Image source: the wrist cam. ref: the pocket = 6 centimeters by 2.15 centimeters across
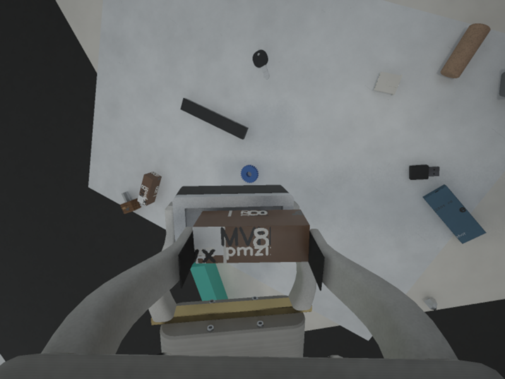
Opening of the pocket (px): [235, 223]
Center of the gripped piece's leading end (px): [251, 226]
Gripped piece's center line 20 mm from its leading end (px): [251, 240]
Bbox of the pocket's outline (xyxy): [184, 205, 283, 241]
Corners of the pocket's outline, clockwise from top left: [184, 208], [283, 205], [281, 237], [186, 241]
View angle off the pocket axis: 23°
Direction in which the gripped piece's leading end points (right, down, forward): [0.00, -0.25, 0.97]
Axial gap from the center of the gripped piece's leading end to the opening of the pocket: 4.0 mm
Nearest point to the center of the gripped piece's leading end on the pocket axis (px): [235, 226]
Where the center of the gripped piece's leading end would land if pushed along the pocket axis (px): [251, 223]
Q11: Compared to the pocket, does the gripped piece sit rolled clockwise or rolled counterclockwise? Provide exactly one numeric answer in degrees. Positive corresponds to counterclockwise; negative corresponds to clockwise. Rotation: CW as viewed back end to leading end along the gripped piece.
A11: 2
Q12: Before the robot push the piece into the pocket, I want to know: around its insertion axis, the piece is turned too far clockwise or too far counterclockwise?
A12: Too far counterclockwise
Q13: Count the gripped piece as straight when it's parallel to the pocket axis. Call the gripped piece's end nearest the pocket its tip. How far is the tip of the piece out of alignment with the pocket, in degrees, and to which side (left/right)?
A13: 7 degrees, right
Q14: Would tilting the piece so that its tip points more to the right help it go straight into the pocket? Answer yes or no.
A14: no
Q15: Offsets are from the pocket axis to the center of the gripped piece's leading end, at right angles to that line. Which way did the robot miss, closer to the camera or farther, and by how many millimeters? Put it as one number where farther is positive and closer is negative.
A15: +2.5 mm
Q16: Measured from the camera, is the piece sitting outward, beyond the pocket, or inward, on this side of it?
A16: Outward
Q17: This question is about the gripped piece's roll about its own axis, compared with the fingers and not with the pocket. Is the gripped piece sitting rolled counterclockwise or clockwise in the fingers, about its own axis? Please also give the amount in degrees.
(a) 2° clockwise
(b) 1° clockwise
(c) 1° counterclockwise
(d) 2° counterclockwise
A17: d
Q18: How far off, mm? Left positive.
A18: -9.6 mm
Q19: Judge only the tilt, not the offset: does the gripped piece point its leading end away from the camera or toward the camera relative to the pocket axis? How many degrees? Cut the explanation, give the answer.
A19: Away, 2°
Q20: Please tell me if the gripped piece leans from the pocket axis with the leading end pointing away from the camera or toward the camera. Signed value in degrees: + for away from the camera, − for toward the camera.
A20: 2
